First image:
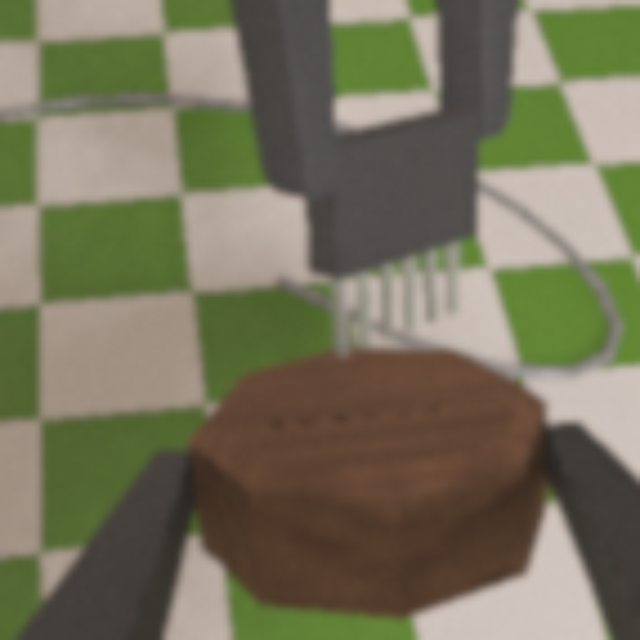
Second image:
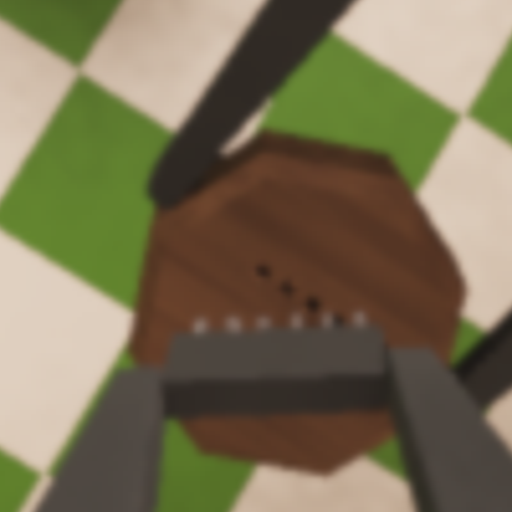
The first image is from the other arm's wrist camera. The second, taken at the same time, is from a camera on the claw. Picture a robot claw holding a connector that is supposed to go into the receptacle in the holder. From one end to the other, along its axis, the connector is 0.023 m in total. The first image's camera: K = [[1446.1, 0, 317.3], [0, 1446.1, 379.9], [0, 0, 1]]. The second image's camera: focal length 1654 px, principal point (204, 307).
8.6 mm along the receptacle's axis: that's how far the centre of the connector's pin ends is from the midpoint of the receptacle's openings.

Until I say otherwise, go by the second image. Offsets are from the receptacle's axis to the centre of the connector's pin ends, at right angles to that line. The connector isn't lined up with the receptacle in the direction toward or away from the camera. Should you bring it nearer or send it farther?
Farther

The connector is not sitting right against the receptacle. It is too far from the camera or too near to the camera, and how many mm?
Too near to the camera, by 2 mm.

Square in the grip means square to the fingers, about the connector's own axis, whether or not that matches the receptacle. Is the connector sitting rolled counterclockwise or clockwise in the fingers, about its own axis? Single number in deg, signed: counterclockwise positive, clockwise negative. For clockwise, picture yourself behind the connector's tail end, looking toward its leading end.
-0.7

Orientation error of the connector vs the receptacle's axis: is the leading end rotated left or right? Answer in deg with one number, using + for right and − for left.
2.1

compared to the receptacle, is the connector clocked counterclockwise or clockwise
counterclockwise

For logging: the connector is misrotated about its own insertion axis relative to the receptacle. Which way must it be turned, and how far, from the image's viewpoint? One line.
clockwise 37.4 degrees

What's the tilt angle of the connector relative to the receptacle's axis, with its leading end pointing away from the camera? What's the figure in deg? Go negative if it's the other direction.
-0.2

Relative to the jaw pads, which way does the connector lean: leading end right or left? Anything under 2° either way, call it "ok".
Right
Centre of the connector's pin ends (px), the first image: (398, 333)
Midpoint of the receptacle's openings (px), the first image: (355, 415)
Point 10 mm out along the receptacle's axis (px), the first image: (350, 330)
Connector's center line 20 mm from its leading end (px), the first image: (394, 152)
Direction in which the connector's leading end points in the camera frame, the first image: [0.04, 0.93, 0.36]
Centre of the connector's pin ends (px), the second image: (280, 320)
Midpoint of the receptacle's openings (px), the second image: (325, 313)
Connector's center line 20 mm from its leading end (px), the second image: (274, 384)
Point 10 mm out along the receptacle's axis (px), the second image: (328, 341)
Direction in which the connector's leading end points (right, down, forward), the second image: [0.07, -0.31, 0.95]
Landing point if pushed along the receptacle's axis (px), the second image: (280, 296)
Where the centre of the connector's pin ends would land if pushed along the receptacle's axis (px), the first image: (402, 405)

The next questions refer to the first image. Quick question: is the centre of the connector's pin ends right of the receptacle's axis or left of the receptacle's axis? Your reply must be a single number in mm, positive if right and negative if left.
5

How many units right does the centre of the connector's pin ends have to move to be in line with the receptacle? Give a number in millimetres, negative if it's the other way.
-5

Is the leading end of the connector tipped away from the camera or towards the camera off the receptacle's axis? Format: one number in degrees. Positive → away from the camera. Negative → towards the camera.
-1.6
